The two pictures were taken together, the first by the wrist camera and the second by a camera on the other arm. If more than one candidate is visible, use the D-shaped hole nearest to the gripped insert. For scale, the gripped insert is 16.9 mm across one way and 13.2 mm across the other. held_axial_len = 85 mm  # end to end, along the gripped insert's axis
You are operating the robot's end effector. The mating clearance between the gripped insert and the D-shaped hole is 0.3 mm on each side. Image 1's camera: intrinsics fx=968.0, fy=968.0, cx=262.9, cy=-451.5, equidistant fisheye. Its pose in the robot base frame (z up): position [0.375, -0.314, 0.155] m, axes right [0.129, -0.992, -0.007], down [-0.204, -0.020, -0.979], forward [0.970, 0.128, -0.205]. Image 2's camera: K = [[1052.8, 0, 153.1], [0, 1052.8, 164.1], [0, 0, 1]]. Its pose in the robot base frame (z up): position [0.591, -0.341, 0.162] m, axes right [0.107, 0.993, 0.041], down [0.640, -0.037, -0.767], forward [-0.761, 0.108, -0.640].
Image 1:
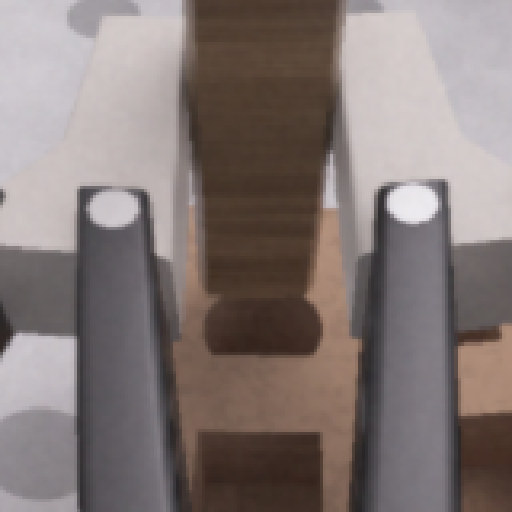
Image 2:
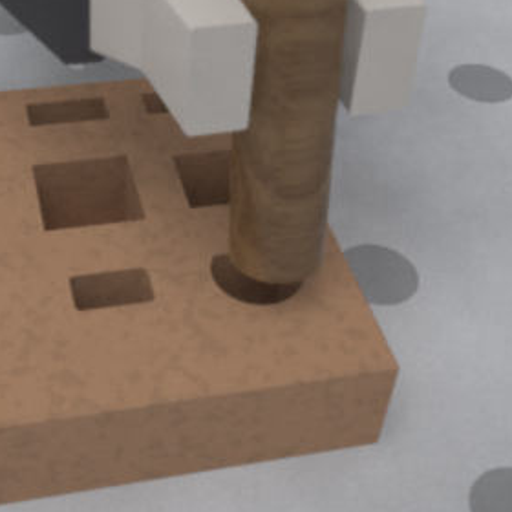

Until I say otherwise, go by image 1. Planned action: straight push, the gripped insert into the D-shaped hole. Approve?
Not yet. Tilt the gripped insert's tail end 8 degrees away from the camera, pivoting on its tip. Twist it 2 degrees clockwise, as seen from its tail end. Move the gripped insert 1 mm right and 5 mm toward the camera. Then push it straight in.
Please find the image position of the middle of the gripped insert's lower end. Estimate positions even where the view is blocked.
x=256, y=272
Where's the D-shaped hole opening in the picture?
x=262, y=328
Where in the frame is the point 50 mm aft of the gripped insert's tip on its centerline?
x=262, y=67
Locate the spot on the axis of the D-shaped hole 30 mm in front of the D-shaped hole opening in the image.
x=261, y=212
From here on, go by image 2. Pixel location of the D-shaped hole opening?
x=257, y=270
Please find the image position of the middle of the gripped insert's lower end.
x=276, y=256
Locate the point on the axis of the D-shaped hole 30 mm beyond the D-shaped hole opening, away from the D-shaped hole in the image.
x=275, y=144
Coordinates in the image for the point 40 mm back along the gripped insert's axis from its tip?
x=288, y=54
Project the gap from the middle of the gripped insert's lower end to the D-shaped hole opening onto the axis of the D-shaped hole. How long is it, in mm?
8 mm
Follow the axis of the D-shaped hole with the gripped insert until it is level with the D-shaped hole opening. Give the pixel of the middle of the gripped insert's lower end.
x=270, y=289
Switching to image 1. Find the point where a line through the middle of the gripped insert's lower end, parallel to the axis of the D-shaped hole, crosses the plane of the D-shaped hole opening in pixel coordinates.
x=256, y=301
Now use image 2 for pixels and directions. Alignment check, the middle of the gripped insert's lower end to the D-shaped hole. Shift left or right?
Left
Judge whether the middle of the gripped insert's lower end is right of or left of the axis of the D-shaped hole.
Right
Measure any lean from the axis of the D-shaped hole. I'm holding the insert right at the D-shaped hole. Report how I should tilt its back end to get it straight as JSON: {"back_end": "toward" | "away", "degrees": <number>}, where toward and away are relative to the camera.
{"back_end": "toward", "degrees": 6}
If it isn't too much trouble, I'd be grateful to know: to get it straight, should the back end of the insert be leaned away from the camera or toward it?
Toward
